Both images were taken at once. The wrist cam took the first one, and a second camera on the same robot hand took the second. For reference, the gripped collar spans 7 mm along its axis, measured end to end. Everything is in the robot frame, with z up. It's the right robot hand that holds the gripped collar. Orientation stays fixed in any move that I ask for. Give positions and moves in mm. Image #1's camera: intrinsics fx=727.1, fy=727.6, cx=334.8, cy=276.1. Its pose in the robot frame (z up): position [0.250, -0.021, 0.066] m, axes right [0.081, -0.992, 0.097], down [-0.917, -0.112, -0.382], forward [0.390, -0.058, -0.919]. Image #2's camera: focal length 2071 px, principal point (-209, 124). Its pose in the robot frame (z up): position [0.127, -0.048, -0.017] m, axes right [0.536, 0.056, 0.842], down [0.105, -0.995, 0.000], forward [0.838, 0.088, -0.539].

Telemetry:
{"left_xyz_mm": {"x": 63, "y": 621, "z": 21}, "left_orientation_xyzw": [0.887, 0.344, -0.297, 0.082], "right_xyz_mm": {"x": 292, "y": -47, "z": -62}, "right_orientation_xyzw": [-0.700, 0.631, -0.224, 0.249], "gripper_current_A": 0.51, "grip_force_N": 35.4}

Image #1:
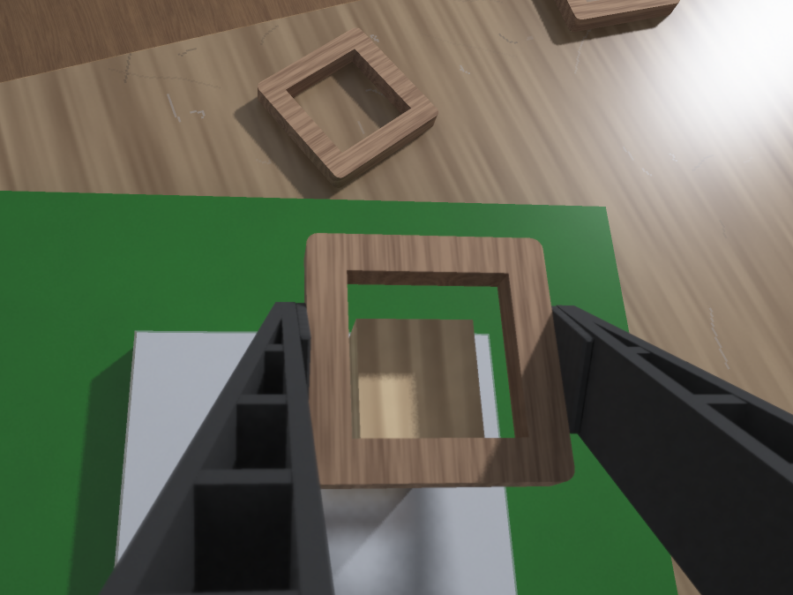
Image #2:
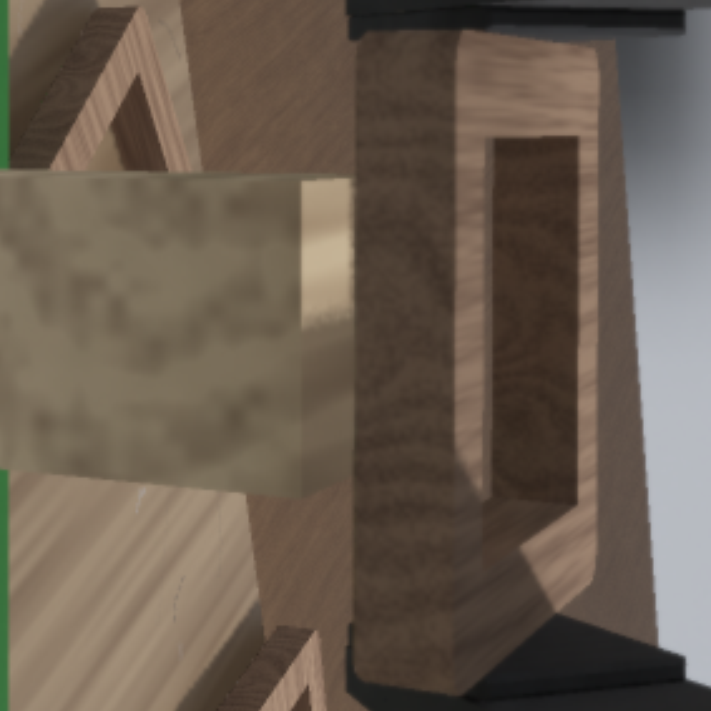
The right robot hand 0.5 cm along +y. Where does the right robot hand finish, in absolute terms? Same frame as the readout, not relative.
{"x": 292, "y": -42, "z": -62}
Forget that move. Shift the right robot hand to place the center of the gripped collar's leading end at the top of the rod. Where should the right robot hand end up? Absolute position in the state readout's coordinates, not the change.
{"x": 291, "y": -47, "z": -69}
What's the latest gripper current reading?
0.51 A
